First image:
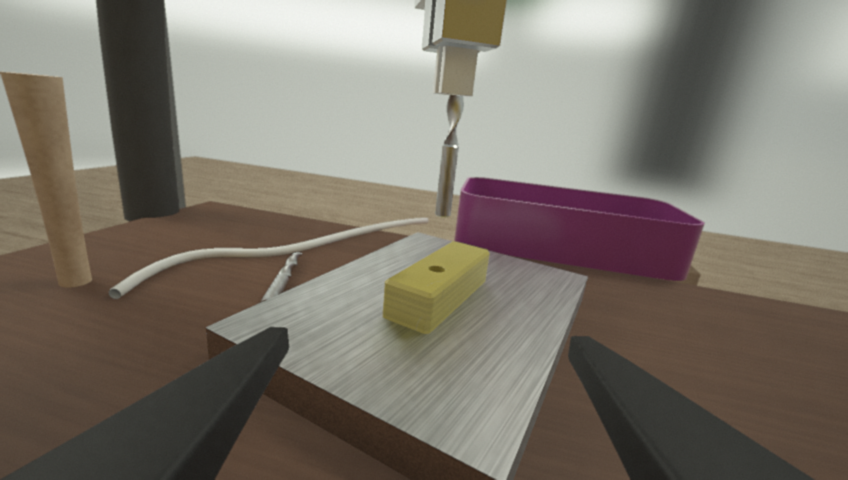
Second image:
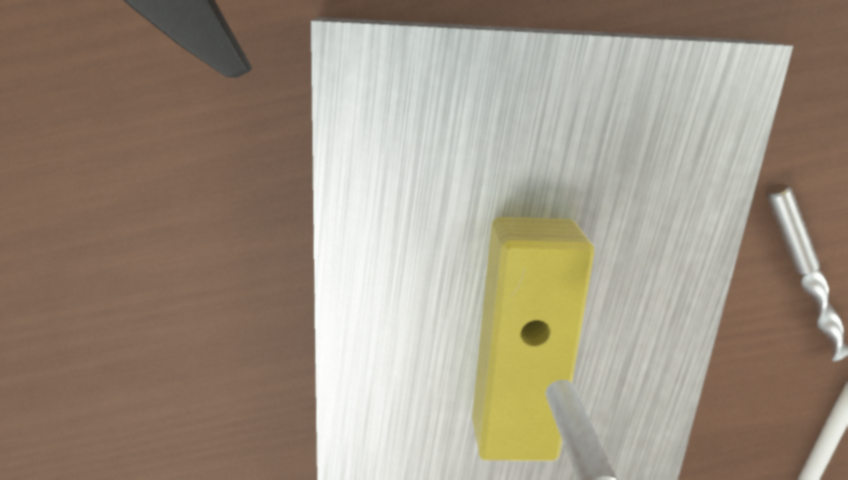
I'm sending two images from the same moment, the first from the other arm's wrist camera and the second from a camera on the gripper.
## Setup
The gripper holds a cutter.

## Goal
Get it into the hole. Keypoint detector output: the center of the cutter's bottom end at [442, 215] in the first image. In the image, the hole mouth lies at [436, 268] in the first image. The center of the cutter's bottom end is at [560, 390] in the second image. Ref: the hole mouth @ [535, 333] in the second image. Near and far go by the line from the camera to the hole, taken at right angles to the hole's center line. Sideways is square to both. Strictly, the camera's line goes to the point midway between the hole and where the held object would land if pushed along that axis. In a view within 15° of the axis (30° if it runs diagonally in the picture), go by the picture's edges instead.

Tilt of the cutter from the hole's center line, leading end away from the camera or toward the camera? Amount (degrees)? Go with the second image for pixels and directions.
0°
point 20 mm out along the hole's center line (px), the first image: [440, 232]
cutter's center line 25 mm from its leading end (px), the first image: [448, 165]
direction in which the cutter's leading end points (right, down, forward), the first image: [-0.09, 0.94, 0.32]
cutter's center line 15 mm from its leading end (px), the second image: [576, 429]
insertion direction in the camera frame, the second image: [-0.06, -0.39, 0.92]
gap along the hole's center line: 28.9 mm
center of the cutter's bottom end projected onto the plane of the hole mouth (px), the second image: [535, 332]
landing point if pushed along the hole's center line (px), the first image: [436, 269]
